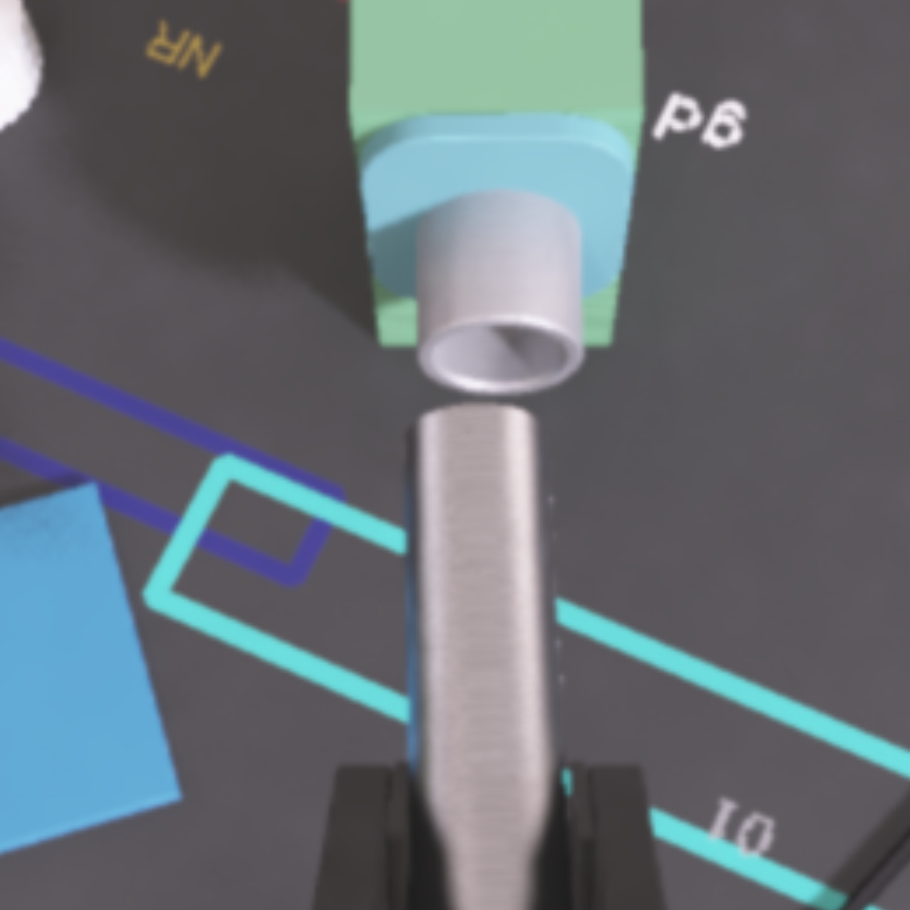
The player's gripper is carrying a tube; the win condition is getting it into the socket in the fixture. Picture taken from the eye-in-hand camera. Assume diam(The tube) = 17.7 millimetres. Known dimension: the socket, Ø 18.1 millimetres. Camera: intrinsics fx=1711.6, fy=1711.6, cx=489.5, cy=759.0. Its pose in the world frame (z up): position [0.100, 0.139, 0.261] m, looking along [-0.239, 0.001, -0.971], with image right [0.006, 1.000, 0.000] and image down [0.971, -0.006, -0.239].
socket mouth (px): (499, 358)
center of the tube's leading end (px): (476, 442)
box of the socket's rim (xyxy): [435, 327, 563, 387]
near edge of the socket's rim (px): (499, 327)
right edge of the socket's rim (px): (563, 358)
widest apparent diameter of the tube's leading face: 145 px
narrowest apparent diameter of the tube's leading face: 73 px
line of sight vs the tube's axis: 60.2°
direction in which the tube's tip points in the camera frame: [-0.03, -0.94, 0.33]
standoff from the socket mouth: 0.026 m
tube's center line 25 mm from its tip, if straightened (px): (477, 640)
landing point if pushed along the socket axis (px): (475, 250)
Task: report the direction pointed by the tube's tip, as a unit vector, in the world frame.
[-1.00, -0.03, -0.10]
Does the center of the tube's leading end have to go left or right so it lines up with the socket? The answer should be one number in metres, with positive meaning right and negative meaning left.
0.003
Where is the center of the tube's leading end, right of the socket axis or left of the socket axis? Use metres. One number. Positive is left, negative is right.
0.003
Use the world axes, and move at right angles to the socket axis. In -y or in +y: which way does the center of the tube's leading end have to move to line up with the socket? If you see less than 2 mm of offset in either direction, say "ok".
+y
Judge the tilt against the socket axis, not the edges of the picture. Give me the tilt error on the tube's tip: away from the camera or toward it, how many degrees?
Away from the camera, 5.5°
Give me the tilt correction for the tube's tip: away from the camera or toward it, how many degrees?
Toward the camera, 5.5°
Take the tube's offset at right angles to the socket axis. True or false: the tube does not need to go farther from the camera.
False
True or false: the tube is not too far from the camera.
True
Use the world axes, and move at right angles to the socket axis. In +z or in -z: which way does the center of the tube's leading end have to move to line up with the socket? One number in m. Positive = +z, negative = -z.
-0.029
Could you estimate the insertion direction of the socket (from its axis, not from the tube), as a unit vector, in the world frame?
[-1.00, 0.00, 0.00]
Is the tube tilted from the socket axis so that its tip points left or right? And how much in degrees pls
1.5° left
